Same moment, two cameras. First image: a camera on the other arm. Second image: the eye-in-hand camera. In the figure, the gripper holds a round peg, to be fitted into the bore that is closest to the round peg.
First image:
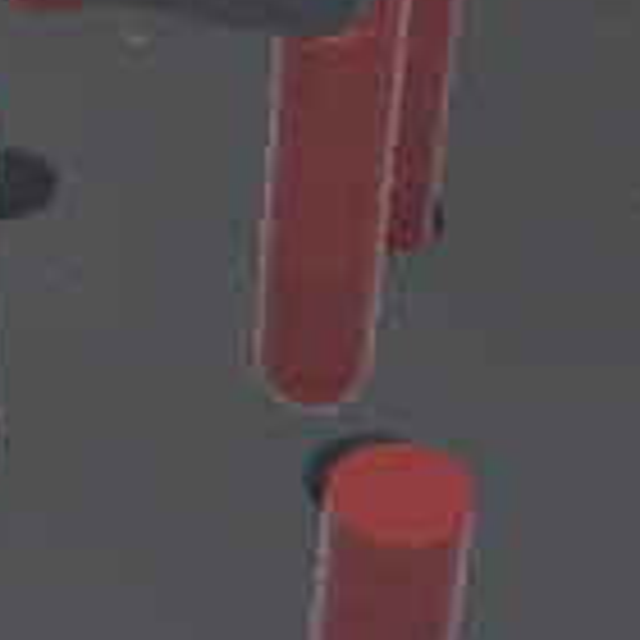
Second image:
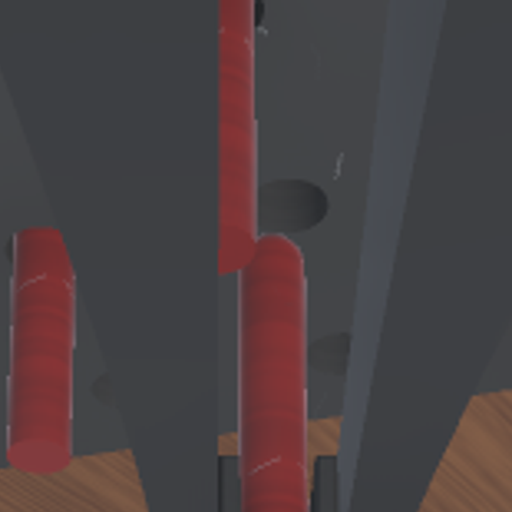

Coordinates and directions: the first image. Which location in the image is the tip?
x=309, y=395
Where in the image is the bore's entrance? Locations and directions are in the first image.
x=373, y=480
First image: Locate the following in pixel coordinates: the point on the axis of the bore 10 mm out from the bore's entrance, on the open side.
x=386, y=366
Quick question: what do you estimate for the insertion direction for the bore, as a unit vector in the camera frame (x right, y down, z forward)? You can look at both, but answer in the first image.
[-0.07, 0.80, 0.59]
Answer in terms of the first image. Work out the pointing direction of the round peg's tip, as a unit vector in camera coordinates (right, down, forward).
[-0.07, 0.80, 0.59]
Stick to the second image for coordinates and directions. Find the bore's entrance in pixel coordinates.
x=287, y=206
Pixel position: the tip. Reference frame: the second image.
x=270, y=241
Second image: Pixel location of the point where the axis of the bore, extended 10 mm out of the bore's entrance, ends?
x=288, y=282
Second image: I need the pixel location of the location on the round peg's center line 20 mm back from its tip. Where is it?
x=272, y=401
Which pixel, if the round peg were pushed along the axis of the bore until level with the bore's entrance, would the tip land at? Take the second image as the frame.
x=270, y=180
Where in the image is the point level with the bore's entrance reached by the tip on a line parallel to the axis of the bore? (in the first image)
x=302, y=483
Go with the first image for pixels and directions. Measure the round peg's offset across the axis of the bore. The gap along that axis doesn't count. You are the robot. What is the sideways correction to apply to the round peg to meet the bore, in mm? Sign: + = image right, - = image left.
+4.7 mm
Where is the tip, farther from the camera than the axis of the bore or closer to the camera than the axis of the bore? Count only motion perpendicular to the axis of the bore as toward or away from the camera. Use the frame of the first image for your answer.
closer
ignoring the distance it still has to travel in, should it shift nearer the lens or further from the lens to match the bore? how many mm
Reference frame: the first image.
further from the lens, 1.0 mm
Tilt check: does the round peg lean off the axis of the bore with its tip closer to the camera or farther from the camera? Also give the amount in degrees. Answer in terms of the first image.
0.0 degrees
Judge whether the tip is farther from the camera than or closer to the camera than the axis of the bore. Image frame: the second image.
closer
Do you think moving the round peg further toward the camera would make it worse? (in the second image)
Yes
